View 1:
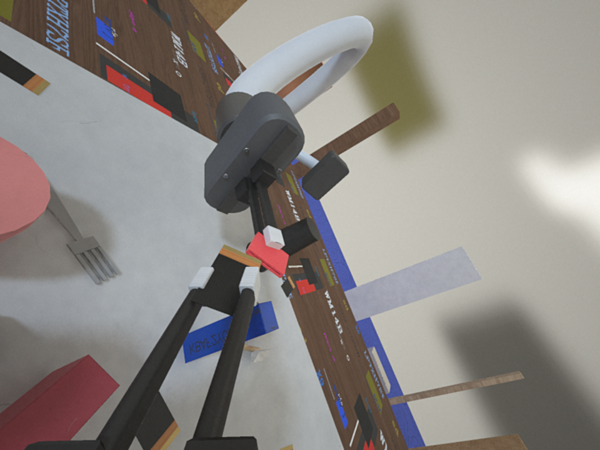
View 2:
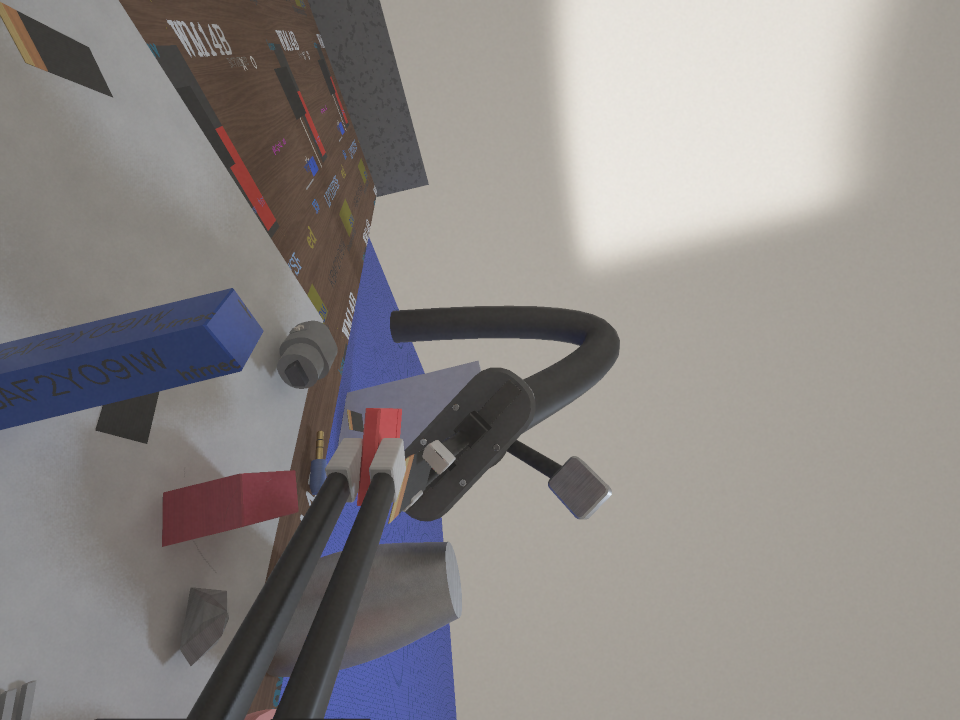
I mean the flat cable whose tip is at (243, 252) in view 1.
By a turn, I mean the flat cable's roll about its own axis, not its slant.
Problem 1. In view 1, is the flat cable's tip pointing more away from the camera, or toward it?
Away

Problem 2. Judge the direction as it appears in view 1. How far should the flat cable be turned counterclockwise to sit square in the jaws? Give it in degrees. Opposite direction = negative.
+29

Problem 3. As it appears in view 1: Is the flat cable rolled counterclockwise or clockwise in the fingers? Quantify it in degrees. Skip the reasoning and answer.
Clockwise, 29 deg

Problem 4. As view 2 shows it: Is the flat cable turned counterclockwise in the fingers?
Yes

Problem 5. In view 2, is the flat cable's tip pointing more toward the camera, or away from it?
Toward
